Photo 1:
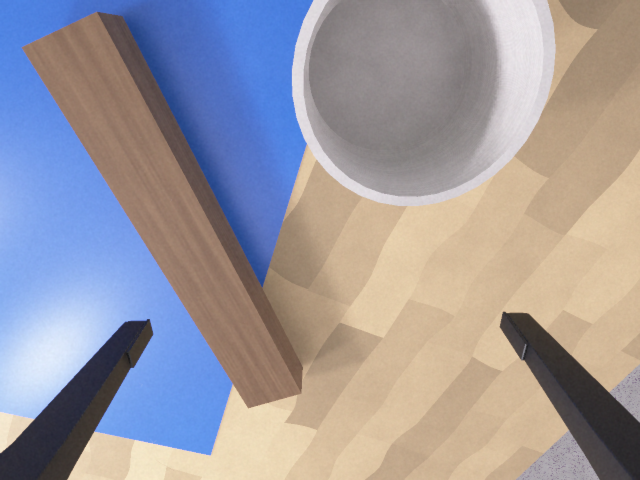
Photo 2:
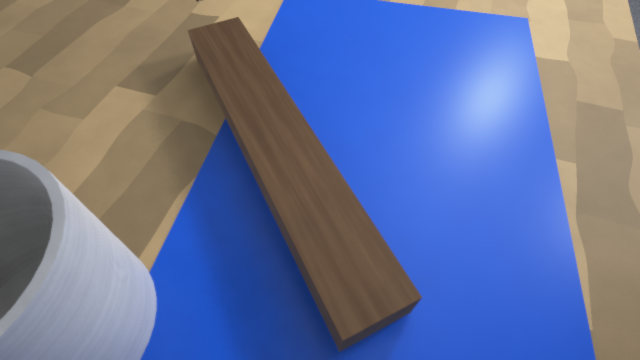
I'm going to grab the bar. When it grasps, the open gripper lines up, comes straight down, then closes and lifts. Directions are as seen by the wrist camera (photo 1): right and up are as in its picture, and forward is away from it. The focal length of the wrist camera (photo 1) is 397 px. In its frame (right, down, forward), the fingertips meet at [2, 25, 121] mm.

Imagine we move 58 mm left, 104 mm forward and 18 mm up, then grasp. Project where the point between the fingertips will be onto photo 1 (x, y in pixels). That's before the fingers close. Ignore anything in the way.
[220, 252]

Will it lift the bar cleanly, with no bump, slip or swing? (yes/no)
yes

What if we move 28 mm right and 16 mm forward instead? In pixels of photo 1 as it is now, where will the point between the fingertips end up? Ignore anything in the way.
[405, 312]

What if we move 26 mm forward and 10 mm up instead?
[324, 280]

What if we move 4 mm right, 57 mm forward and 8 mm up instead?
[333, 277]
